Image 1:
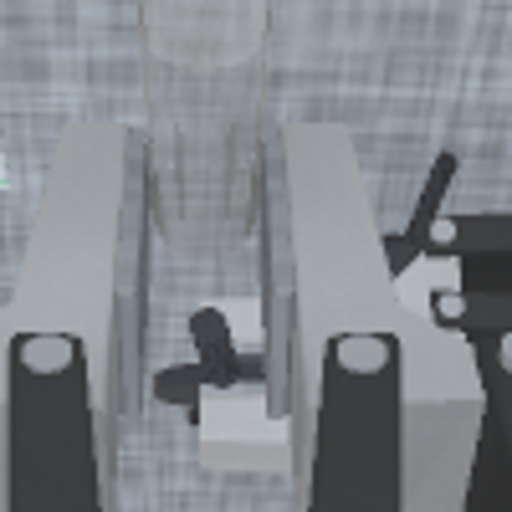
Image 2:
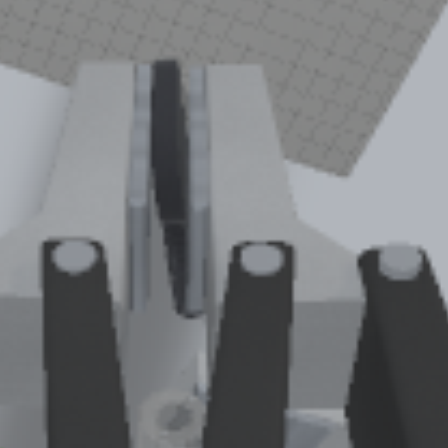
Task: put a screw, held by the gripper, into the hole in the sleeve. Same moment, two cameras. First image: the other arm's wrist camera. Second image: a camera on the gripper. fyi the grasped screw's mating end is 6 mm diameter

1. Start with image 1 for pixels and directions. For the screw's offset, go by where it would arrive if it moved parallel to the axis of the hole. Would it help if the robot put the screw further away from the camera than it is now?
Yes

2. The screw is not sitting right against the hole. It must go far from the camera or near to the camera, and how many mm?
Far from the camera, by 3 mm.

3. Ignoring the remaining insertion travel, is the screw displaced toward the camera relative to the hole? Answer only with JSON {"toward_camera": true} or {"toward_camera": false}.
{"toward_camera": true}

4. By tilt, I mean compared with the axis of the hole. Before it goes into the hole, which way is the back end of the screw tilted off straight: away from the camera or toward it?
The back end is tilted 6° away from the camera.

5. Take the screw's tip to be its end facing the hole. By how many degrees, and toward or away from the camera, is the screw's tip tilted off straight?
6 degrees, toward the camera.

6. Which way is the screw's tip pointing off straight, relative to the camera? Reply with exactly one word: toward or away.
toward

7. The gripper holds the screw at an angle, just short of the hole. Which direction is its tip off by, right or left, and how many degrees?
Left, 5 degrees

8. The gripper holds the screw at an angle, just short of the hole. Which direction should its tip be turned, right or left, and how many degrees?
Right, 5 degrees
